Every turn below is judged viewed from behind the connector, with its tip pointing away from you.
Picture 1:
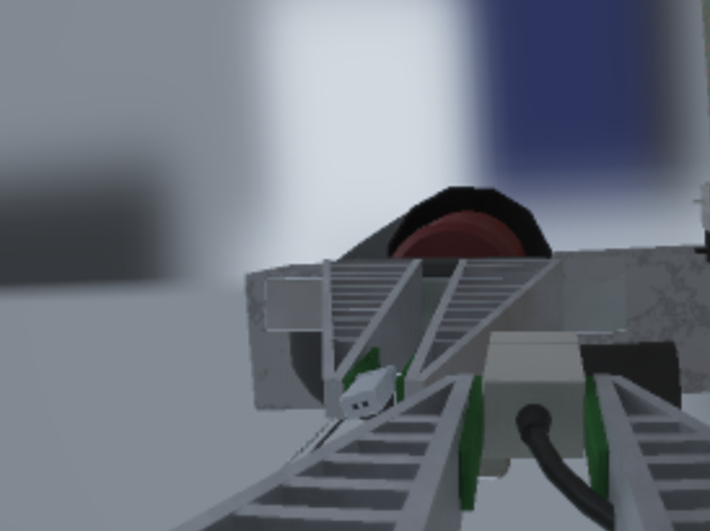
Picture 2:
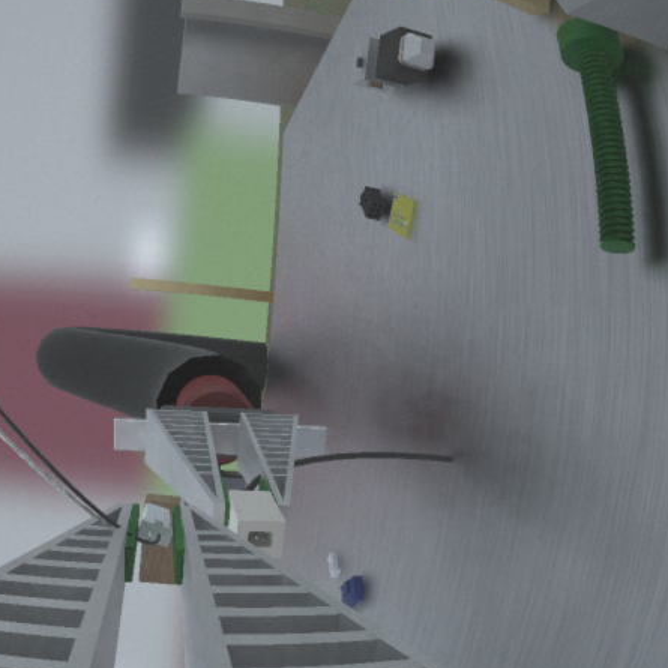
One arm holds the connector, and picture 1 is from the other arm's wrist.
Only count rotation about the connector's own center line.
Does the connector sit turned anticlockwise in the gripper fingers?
No

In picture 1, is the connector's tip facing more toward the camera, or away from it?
Toward

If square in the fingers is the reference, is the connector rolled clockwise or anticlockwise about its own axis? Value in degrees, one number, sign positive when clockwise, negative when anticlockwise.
16
